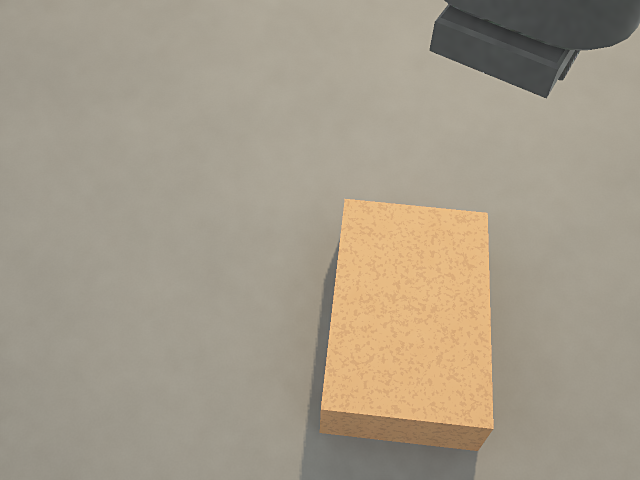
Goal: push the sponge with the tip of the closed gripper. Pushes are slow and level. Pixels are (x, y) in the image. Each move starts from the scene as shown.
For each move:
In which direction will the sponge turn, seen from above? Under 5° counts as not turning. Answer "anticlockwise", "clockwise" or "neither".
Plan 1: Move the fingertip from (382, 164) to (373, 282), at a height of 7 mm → anticlockwise
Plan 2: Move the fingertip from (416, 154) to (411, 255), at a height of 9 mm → neither
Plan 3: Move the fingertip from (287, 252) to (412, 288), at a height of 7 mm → clockwise
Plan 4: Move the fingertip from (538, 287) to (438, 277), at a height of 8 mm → anticlockwise
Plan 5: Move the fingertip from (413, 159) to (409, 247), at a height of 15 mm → neither
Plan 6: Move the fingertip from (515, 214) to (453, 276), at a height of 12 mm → anticlockwise
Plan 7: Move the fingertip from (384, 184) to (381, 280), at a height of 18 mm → anticlockwise
